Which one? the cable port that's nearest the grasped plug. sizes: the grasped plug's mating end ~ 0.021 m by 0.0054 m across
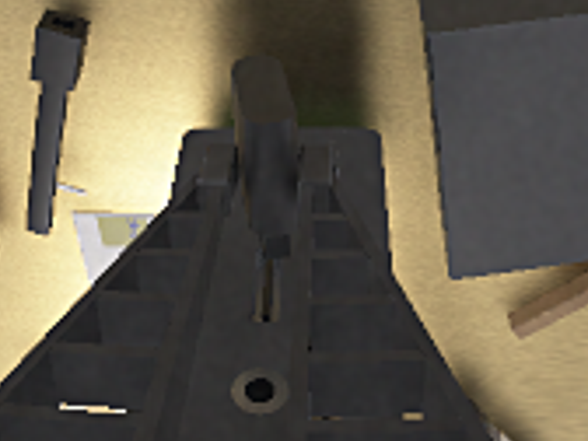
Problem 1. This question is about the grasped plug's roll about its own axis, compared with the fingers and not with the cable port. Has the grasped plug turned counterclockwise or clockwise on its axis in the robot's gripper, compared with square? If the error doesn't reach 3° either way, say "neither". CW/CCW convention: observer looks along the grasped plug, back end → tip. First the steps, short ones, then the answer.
Across its tip, its midline runs from [256, 225] to [282, 221]
Square in the fingers, that would run from [256, 223] to [282, 223]
So it's rolled about 12° counterclockwise
=> Counterclockwise
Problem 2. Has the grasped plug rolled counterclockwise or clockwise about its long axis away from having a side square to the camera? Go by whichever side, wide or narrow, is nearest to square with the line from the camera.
Counterclockwise
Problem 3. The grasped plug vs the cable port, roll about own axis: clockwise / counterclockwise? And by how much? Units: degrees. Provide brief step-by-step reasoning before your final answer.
Across its tip, its midline runs from [256, 225] to [282, 221]
Matched to the cable port, that would run from [256, 223] to [282, 223]
So it's rolled about 12° counterclockwise
=> 12° counterclockwise
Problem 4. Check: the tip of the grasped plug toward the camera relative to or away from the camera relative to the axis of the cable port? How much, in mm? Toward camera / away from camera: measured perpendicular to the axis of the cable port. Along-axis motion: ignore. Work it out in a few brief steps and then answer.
Tip at [269, 223], cable port at [267, 283]
Gap along the axis ≈ 17.3 mm
Pushed straight in, it lands at [273, 279]
Its miss has a component of 3.0 px away from the camera
Scale that way ≈ 3.43 px/mm
Offset = 3.0 / 3.43 = 0.9 mm
=> 0.9 mm away
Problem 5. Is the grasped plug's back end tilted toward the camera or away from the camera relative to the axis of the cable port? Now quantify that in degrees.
2° away
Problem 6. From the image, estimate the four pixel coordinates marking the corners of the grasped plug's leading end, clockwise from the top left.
[249, 192], [274, 188], [291, 257], [264, 261]
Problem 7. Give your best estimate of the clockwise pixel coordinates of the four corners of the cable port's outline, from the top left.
[256, 247], [282, 247], [278, 321], [250, 321]
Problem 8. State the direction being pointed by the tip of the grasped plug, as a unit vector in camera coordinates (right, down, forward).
[0.00, 0.85, 0.53]
